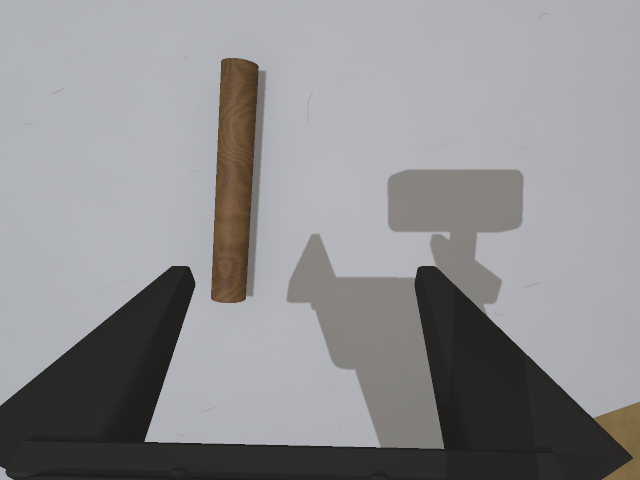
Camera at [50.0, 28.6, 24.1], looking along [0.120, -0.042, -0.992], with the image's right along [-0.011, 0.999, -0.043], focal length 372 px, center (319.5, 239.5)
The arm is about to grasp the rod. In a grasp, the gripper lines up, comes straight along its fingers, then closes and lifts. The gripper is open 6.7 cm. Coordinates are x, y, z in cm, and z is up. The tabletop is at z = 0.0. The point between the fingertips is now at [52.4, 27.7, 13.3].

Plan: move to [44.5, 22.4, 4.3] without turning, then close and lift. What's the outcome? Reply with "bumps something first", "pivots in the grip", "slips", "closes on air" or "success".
closes on air

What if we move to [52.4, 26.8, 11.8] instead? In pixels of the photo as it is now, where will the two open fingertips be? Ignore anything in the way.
[184, 265] and [381, 265]

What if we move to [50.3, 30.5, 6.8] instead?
[303, 201] and [449, 201]
